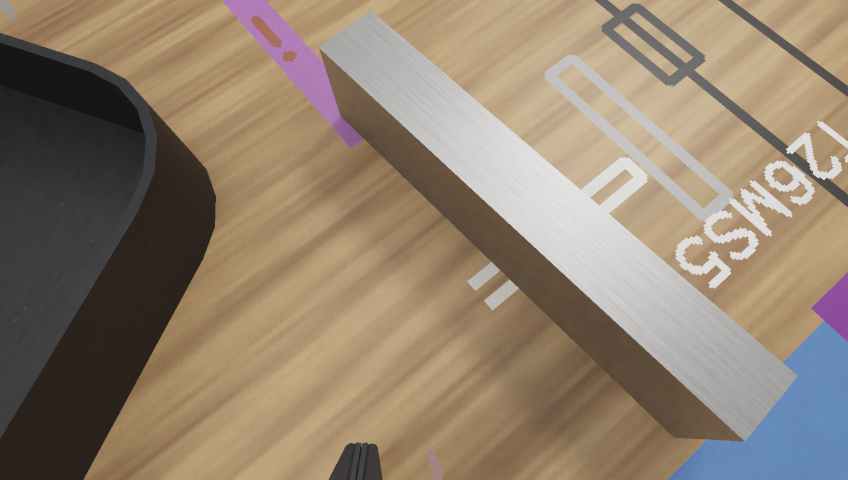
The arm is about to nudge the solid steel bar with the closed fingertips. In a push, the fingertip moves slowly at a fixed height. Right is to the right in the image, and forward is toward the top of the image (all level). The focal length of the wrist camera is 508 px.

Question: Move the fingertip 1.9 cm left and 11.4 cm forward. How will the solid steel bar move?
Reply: It slides along with almost no turn.

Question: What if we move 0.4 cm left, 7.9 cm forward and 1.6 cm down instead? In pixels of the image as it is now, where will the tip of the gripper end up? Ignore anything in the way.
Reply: (367, 153)

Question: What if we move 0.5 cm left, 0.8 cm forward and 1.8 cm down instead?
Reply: (354, 411)

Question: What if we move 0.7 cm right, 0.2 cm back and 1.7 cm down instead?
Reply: (402, 454)
